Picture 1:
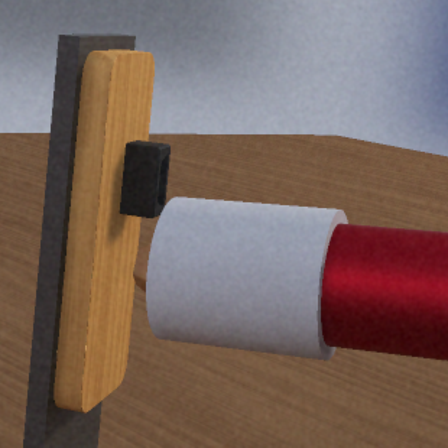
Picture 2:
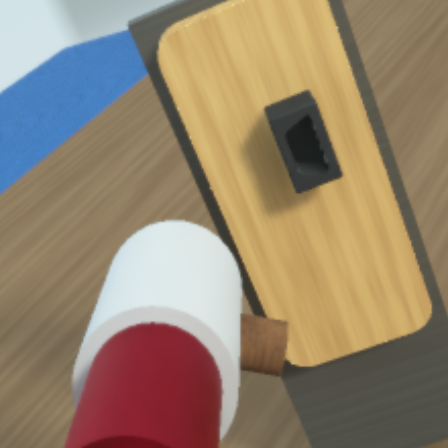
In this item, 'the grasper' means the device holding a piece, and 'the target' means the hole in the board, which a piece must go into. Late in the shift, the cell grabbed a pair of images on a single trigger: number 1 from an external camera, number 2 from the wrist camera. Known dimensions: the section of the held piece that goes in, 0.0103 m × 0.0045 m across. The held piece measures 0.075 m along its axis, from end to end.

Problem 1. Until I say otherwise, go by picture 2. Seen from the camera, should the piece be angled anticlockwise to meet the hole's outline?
Yes
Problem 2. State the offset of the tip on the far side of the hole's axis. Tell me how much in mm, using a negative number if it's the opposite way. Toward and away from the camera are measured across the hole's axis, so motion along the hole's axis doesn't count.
15.4
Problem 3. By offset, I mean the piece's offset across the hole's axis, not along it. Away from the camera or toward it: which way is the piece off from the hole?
away
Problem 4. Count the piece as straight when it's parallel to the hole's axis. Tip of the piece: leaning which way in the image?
Right
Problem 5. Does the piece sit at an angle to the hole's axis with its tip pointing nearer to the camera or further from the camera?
further
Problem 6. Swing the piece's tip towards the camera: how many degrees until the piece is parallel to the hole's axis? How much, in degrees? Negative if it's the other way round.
3
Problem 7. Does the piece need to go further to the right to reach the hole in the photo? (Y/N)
Y
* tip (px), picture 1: (138, 264)
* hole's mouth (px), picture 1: (162, 181)
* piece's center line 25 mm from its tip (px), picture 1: (280, 278)
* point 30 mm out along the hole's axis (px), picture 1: (320, 203)
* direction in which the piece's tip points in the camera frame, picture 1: [-0.91, -0.04, 0.42]
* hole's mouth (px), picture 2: (306, 149)
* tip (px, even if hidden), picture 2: (176, 276)
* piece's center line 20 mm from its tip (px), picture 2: (164, 337)
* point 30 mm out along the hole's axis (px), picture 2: (342, 229)
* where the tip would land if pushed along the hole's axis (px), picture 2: (176, 264)
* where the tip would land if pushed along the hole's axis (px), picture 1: (113, 260)
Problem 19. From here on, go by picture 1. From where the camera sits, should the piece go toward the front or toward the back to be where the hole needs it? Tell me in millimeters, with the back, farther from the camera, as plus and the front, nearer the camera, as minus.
+24.1 mm
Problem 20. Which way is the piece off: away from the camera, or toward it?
toward
